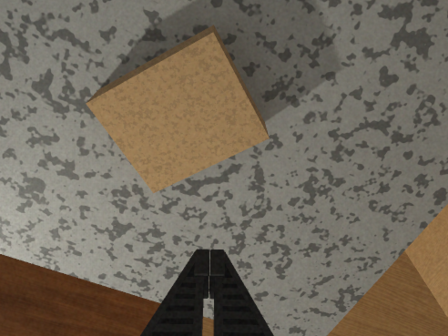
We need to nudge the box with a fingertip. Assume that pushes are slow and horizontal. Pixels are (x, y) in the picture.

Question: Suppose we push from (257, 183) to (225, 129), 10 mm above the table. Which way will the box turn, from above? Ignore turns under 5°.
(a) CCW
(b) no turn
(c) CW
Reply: a
